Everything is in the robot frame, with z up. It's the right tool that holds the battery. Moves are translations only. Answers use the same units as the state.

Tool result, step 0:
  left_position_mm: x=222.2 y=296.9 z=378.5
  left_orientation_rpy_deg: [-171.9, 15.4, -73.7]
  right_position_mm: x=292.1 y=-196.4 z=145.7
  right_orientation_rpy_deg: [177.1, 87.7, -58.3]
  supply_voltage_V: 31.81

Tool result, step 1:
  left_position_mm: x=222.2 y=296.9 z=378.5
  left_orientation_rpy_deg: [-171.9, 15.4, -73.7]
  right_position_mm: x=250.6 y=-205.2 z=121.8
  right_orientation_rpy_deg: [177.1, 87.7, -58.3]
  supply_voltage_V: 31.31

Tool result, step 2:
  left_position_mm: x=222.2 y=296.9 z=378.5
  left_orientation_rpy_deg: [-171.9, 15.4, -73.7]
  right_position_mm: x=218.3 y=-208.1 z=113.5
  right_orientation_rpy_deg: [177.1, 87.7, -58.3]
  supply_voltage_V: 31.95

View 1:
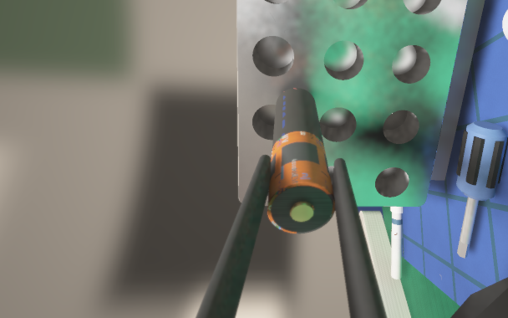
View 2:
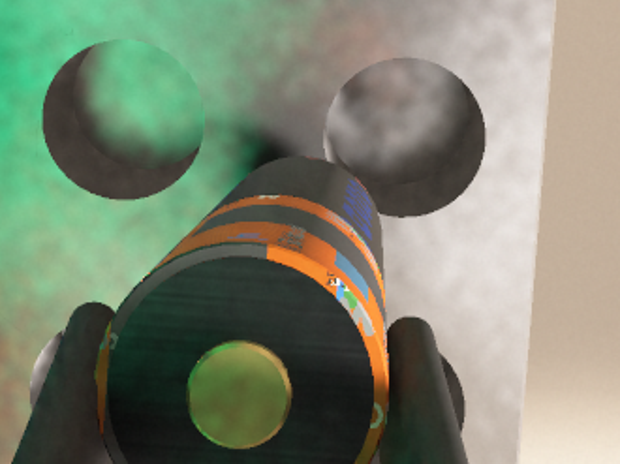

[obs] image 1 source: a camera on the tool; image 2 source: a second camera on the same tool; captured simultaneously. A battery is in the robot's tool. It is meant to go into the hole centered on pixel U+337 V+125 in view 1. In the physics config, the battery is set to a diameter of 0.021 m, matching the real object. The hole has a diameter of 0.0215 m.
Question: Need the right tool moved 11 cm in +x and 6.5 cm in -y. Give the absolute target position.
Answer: x=328.3 y=-273.1 z=113.5
